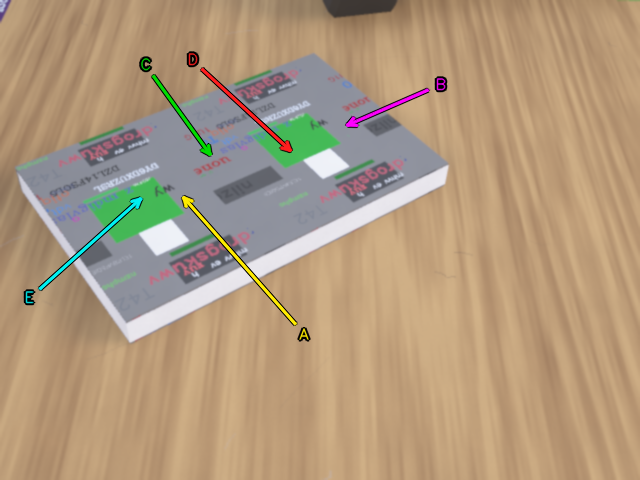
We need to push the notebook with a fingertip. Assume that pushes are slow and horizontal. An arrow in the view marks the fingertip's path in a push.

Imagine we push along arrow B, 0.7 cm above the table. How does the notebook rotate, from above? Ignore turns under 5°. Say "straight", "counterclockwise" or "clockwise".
straight
